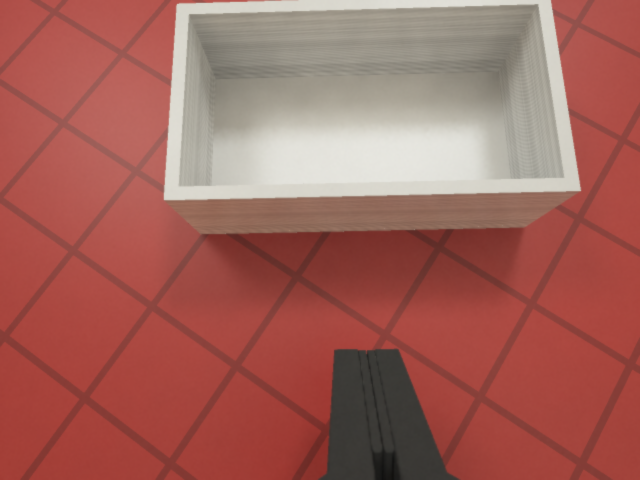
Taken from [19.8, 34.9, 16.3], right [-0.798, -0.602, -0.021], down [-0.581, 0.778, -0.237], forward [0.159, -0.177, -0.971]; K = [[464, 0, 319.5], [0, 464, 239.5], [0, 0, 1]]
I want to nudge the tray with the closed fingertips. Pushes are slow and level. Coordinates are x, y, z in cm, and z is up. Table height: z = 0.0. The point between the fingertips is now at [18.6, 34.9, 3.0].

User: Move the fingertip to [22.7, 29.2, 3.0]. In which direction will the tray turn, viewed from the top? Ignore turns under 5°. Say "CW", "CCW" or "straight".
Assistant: straight

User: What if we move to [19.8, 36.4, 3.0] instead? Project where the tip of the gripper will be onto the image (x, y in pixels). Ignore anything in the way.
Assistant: [295, 399]

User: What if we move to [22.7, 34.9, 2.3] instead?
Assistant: [253, 293]
